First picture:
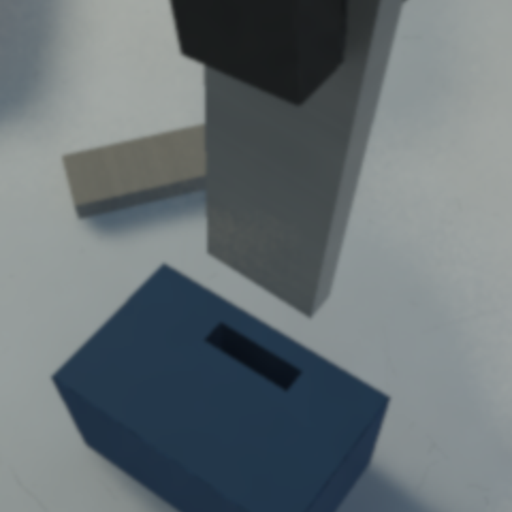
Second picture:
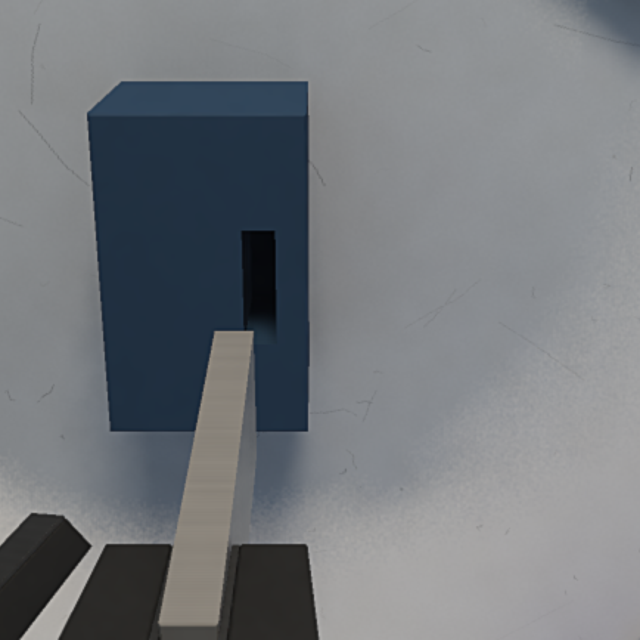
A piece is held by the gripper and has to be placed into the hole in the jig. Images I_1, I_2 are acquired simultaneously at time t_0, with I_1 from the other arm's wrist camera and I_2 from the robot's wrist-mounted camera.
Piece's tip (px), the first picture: (267, 275)
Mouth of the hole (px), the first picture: (252, 355)
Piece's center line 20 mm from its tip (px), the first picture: (276, 194)
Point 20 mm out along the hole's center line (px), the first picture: (251, 299)
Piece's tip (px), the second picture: (236, 393)
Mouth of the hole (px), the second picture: (259, 288)
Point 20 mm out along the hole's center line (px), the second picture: (253, 329)
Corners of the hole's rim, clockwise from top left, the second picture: (241, 230), (275, 230), (276, 344), (244, 344)
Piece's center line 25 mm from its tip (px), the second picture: (223, 487)
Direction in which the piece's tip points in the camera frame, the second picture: [0.00, -0.41, 0.91]
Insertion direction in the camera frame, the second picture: [0.00, -0.34, 0.94]
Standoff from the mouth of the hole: 33.3 mm
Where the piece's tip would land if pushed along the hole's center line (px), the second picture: (249, 315)
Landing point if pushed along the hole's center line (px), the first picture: (267, 374)
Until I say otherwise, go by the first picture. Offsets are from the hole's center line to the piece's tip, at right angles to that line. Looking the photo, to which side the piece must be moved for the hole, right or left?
Left
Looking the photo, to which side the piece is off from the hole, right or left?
Right
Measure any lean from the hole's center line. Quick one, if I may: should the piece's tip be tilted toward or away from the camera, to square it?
Toward
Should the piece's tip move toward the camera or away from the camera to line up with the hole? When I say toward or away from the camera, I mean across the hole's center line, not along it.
Away
